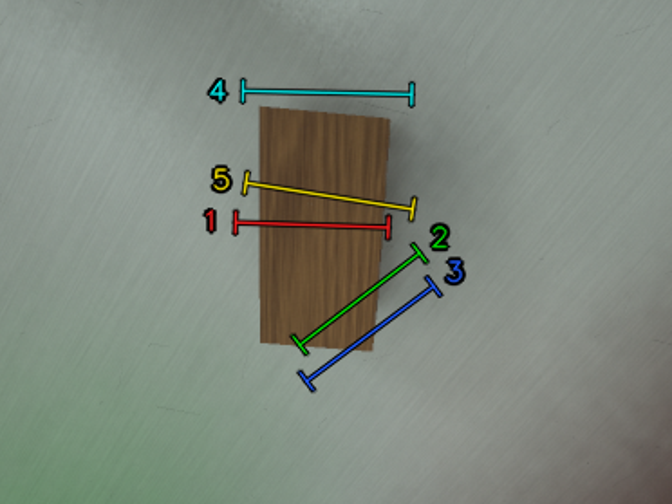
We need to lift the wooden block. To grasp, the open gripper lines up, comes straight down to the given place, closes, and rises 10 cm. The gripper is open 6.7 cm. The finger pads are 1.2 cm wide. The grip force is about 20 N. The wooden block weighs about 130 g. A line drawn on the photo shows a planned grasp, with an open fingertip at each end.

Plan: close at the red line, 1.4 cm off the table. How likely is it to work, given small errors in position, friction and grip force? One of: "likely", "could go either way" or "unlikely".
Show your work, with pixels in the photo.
Open fingertips: (235, 222) and (388, 227)
Way in: clear.
The fingers overlap it by 4.1 cm from their tips.
Width at the pads: 4.5 cm
Once gripped, the pads press on it head-on.
Weight: about 130 g
Center of mass: (327, 227), 0.2 cm horizontally from the middle of where it's gripped
The pads can hold that.
Answer: likely
